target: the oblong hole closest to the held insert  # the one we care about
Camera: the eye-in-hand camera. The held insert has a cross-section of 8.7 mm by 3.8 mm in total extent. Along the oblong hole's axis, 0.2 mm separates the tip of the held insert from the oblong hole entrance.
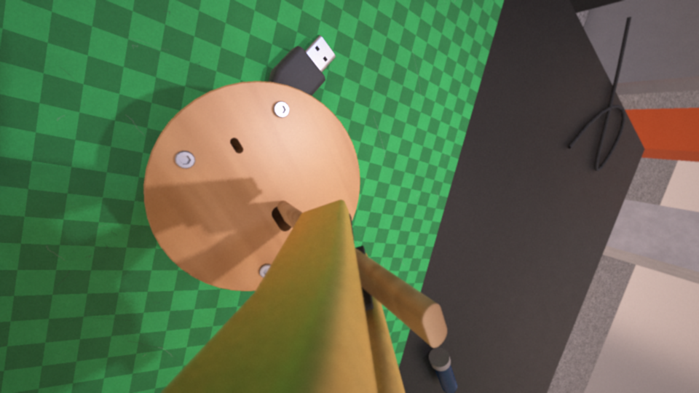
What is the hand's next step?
Turn the held insert 2.6° counterclockwise, as seen from its back end. Move the held insert 1.4 mm left and 2.3 mm down in the image. Then slide it straight in.
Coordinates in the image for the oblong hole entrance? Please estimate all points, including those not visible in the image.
(282, 218)
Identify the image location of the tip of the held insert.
(286, 211)
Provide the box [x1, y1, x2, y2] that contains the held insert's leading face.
[277, 200, 294, 222]
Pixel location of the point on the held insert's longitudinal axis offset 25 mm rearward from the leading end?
(317, 236)
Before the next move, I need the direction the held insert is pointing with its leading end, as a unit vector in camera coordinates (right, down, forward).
[-0.52, -0.22, 0.82]
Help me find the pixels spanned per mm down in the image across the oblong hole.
2.8
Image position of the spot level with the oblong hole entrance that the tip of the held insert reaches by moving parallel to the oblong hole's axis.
(285, 211)
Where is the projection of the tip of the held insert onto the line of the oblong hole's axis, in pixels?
(282, 219)
